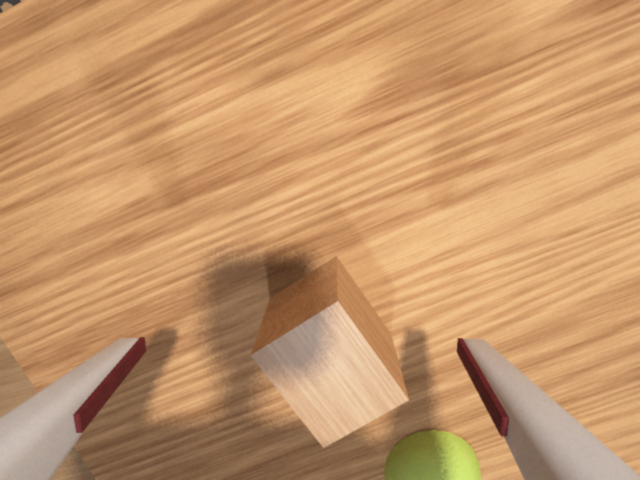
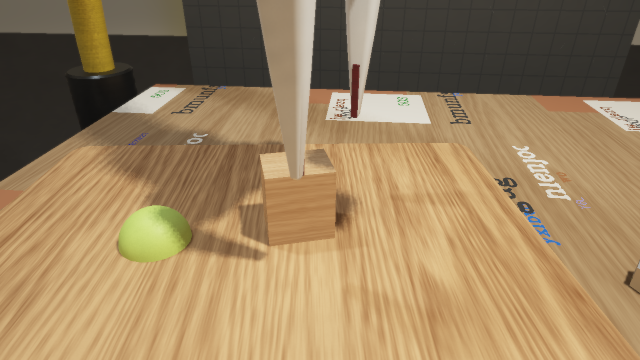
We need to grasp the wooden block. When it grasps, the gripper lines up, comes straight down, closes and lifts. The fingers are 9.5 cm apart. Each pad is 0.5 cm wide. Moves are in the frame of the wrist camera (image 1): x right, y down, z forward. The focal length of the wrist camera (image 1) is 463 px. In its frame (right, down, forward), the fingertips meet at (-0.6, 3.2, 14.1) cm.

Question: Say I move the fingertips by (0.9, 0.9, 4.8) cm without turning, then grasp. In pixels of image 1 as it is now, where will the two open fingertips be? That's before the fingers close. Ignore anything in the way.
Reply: (212, 340) and (444, 340)

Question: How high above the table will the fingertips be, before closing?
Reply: 2.1 cm

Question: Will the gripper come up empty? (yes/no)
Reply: no

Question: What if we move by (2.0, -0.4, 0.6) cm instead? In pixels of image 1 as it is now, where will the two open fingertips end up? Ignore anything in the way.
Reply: (214, 326) and (513, 326)
